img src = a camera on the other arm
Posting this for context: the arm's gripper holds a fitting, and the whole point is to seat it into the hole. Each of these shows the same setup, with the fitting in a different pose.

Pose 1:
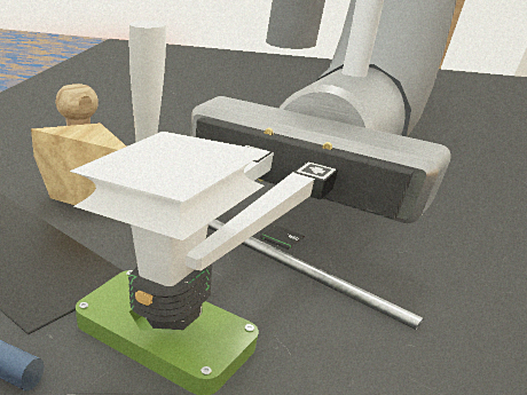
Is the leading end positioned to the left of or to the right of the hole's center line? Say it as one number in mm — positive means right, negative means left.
5.3
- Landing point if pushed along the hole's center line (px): (169, 333)

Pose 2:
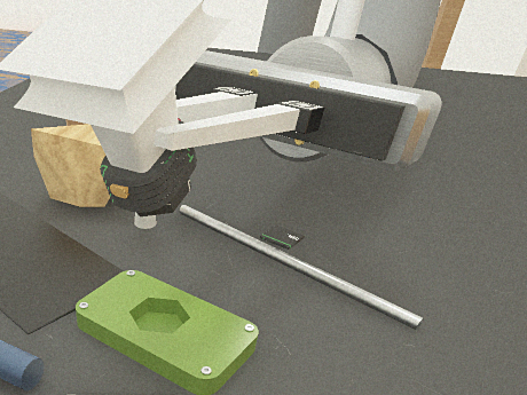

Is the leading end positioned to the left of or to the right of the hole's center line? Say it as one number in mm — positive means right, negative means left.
-2.6
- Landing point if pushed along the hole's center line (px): (154, 312)

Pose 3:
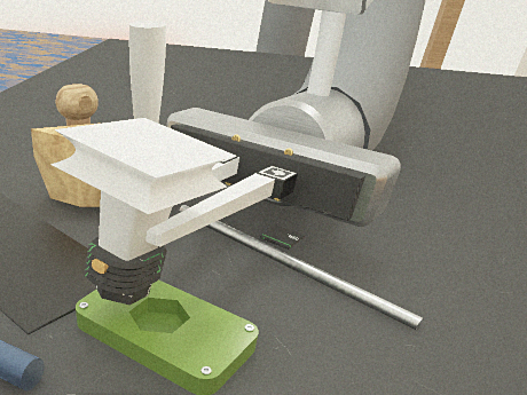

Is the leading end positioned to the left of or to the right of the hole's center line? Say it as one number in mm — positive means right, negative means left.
-19.6
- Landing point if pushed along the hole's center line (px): (120, 310)

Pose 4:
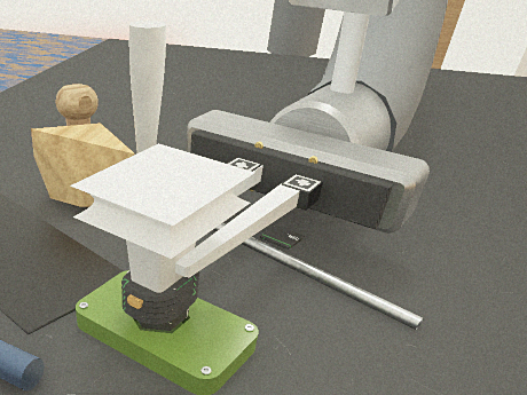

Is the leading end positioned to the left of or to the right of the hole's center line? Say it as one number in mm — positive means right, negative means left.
0.0
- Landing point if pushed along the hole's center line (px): (159, 314)

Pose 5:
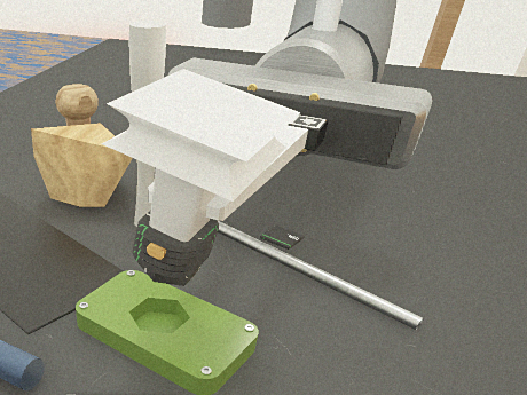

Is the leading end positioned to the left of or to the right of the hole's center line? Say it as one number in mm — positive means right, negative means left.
3.0
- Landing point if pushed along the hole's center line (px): (165, 322)

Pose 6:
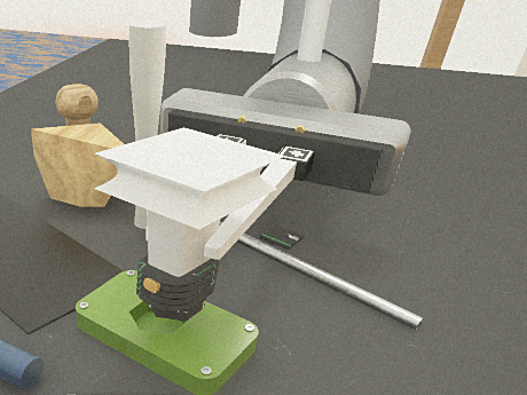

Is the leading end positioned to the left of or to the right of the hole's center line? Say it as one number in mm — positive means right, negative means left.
6.8
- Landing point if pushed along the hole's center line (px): (172, 323)

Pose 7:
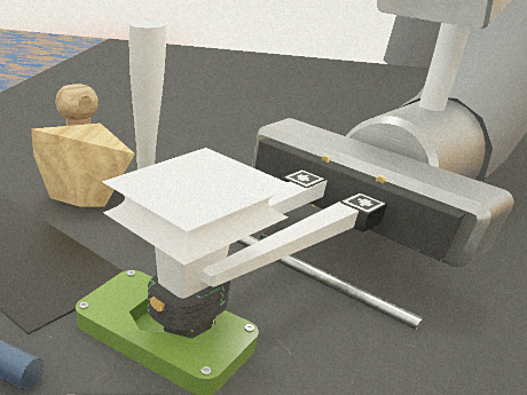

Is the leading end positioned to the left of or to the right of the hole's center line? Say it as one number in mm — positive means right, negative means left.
13.3
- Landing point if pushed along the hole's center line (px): (186, 321)

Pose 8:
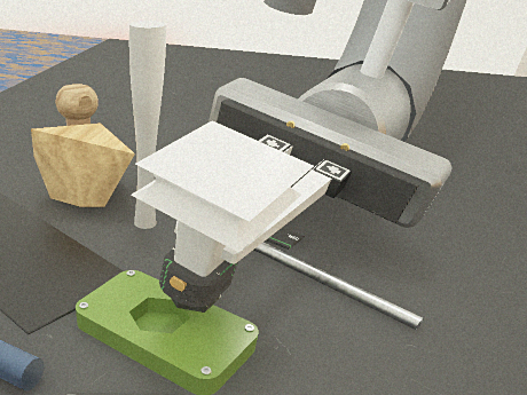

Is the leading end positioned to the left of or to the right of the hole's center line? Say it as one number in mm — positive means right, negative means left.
15.5
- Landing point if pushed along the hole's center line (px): (190, 305)
